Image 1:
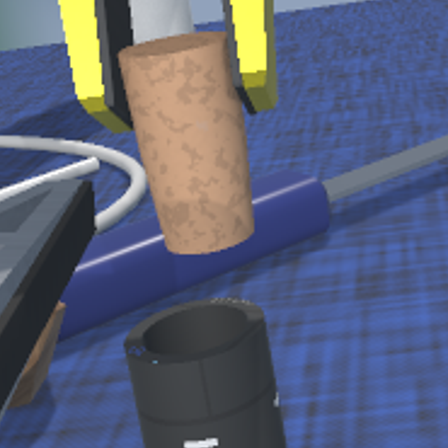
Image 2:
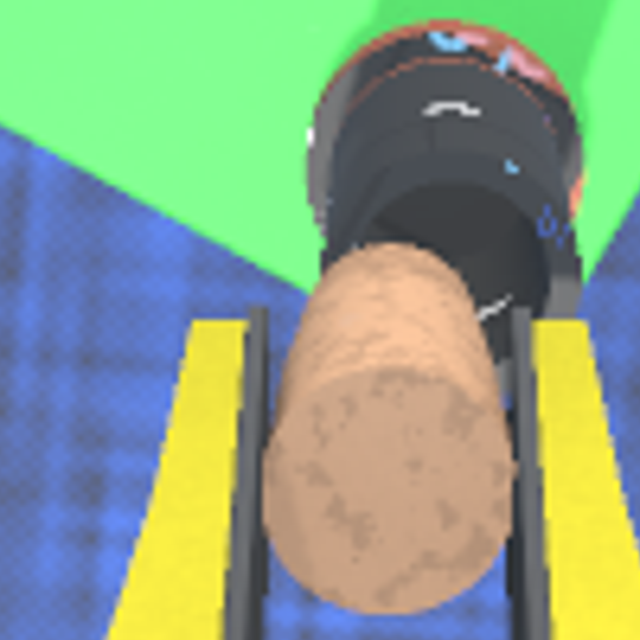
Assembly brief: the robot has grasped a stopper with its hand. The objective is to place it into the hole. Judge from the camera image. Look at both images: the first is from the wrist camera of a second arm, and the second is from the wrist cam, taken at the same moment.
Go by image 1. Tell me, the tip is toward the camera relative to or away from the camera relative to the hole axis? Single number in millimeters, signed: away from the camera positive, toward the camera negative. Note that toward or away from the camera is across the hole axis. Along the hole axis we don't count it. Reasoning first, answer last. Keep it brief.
Image 1: tip at (210,236), hole at (194,328)
Image 2: tip at (389,329), hole at (451,278)
Let g be the gap along the axis, d the offset away from image 1's camera, and s the offset to the right in image 1
s ≈ 3.9 mm
In image 1 it looks 10.2 mm out along the axis: 0.92 g + 0.4 d - 0.01 s = 10.2
In image 2 it looks 2.8 mm out along the axis: 0.32 g + 0.94 d + 0.08 s = 2.8
Solving: g = 11.7 mm, d = -1.3 mm
So: -1.3
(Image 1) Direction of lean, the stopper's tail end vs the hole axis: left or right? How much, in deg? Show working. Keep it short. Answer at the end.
Tip at (210,236)
20 mm back along its center line: (181,76)
If it were straight, that would be at (181,76)
The difference has a component of 0.5 px left
At about 8.61 px/mm, that's 0.5 / 8.61 = 0.1 mm
Its tail end leans asin(0.1 / 20) = 0° that way
So: 0°
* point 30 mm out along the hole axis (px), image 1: (151,95)
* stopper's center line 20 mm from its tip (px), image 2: (388,460)
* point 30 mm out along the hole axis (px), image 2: (461,461)
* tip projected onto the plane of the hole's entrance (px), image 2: (390,266)
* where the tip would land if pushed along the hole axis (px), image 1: (226,326)
